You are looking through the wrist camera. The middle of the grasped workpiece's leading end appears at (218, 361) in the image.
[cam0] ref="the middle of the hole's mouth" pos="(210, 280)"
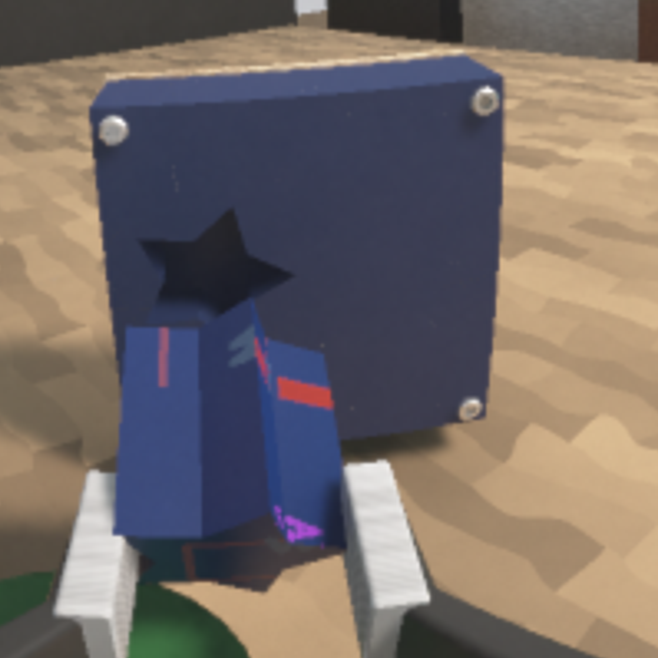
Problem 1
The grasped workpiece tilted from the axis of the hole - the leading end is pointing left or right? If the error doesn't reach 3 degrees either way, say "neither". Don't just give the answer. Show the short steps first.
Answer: Leading end at (218, 361)
30 mm back along its center line: (224, 490)
If it were straight, that would be at (217, 454)
The difference has a component of 7.6 px right
At about 6.03 px/mm, that's 7.6 / 6.03 = 1.3 mm
Its rear end leans asin(1.3 / 30) = 2° that way, so its leading end points left
Answer: neither
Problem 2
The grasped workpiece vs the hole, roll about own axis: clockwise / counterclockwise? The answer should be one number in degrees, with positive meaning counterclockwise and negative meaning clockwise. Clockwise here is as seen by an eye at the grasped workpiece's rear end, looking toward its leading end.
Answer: -1
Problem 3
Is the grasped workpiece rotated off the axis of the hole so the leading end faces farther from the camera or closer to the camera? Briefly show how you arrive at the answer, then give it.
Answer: If it were straight, the grasped workpiece would be seen about 33° from end-on
It's seen about 54° from end-on
Its rear end leans 54 - 33 = 21° farther from the camera, so its leading end points closer to the camera
Answer: closer
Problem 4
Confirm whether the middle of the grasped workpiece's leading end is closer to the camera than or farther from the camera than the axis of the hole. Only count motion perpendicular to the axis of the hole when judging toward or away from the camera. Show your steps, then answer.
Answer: Leading end at (218, 361), hole at (210, 280)
Gap along the axis ≈ 40.4 mm
Pushed straight in, it lands at (218, 273)
Its miss has a component of 7.2 px closer to the camera
Scale that way ≈ 3.51 px/mm
Offset = 7.2 / 3.51 = 2.1 mm
Answer: closer
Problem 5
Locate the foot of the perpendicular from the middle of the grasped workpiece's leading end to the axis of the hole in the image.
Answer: (208, 369)
